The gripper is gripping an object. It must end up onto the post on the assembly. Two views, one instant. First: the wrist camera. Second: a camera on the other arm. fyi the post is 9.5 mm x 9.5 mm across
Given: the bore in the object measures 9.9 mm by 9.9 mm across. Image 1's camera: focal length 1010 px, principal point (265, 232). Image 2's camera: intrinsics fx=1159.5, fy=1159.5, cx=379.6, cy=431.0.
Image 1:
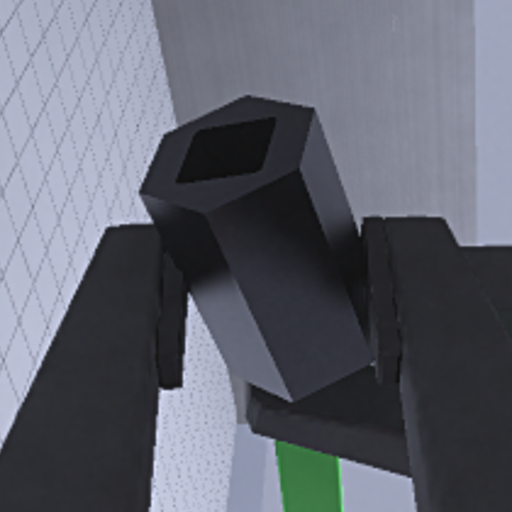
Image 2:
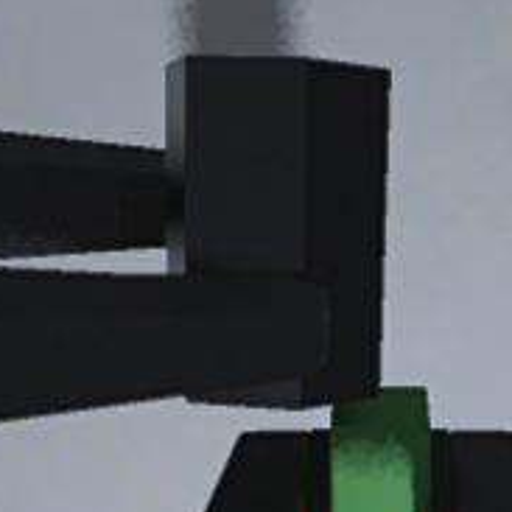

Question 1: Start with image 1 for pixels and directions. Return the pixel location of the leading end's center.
(307, 337)
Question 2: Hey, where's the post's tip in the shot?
(293, 294)
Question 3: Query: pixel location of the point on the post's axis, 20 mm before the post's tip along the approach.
(282, 175)
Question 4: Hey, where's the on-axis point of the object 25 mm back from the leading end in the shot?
(241, 182)
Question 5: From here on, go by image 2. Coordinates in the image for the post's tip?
(380, 405)
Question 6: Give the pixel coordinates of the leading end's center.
(272, 390)
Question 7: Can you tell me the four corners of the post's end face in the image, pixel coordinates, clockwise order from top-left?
(333, 386), (427, 386), (430, 426), (329, 426)
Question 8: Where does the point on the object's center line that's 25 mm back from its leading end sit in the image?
(275, 118)
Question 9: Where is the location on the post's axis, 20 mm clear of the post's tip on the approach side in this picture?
(380, 202)
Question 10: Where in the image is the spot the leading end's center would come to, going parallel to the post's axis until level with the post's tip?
(272, 412)
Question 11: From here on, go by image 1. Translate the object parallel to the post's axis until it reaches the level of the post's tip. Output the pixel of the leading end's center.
(308, 350)
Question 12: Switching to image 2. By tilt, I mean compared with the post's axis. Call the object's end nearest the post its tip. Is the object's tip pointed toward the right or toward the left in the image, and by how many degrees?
Toward the left, 3°
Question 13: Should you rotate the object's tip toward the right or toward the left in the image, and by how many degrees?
Toward the right, 3°
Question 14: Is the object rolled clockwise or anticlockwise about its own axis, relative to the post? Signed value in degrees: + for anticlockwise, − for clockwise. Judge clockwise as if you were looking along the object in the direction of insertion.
-11
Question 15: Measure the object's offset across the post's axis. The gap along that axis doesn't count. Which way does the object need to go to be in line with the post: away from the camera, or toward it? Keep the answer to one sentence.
It needs to go away from the camera.
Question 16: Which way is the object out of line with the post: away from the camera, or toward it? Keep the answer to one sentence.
It is out of line toward the camera.
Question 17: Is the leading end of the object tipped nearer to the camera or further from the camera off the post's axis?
nearer
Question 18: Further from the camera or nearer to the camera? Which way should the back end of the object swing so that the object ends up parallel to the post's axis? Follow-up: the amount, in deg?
nearer, 13°
